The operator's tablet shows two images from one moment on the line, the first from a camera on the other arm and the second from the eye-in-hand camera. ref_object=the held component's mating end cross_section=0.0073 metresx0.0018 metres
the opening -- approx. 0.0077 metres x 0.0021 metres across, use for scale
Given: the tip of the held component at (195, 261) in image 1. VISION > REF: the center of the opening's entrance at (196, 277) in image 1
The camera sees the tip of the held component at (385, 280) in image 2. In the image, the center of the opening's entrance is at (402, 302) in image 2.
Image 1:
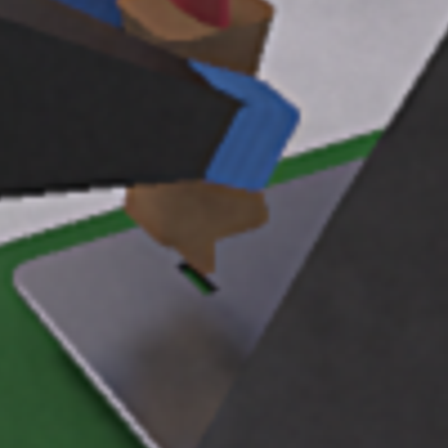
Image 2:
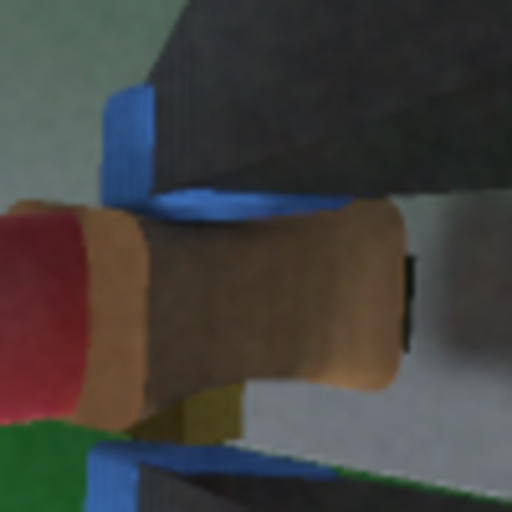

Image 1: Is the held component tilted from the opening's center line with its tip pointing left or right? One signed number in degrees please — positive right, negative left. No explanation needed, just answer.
+1
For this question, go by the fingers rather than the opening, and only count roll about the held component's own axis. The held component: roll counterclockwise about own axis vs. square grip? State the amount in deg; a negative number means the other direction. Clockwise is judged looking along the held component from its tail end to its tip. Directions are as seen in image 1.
-5
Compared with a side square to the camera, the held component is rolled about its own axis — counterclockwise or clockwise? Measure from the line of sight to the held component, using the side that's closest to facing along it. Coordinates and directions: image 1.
Counterclockwise
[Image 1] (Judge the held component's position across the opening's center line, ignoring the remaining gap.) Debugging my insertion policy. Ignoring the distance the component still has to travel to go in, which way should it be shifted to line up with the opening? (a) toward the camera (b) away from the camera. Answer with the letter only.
b
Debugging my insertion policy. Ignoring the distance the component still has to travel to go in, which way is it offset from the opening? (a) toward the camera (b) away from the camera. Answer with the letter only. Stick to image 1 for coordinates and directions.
a
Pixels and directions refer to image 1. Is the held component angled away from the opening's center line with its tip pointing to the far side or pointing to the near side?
Near side
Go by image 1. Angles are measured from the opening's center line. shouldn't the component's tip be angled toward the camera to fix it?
no
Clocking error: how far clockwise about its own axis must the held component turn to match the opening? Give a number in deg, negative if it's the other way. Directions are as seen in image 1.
-1
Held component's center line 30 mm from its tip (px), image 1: (195, 31)
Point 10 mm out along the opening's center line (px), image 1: (198, 209)
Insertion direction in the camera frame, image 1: [0.04, 0.71, 0.70]
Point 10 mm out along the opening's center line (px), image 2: (319, 304)
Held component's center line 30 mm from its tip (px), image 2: (102, 310)
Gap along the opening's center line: 4.1 mm
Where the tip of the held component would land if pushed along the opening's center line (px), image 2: (418, 279)
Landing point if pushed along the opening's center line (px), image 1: (194, 288)
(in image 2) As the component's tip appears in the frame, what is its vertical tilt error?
Tip tilted up
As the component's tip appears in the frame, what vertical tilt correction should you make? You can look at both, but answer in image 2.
Tip tilted down
